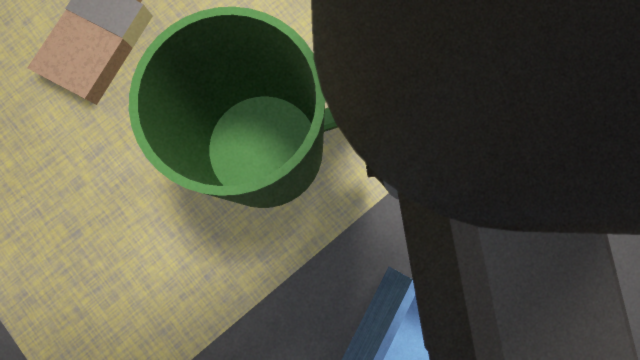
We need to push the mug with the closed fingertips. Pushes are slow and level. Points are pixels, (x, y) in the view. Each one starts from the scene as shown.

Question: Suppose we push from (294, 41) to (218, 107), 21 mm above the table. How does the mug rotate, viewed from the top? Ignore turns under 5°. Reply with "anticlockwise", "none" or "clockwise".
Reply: anticlockwise

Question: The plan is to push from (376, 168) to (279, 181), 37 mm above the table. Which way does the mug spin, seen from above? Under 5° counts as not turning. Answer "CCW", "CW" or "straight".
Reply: CW

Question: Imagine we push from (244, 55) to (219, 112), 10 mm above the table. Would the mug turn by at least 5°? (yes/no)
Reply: yes

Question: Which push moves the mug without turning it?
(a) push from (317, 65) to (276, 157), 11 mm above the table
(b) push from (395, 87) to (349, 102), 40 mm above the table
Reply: (b)

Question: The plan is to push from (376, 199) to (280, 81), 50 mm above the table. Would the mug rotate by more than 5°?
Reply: Yes

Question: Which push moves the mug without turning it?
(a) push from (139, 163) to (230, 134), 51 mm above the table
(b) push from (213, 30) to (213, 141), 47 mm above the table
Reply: (a)

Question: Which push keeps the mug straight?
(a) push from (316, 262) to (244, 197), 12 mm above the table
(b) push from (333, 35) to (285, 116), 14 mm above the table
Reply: (b)
